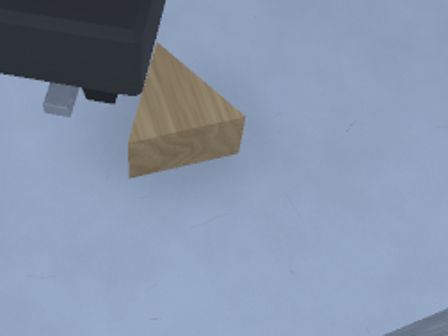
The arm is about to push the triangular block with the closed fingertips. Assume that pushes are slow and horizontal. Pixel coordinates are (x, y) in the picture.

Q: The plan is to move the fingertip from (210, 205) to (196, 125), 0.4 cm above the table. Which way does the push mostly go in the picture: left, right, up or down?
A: up

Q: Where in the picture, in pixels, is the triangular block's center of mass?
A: (175, 118)

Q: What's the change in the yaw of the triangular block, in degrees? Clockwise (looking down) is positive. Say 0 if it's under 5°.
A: -48
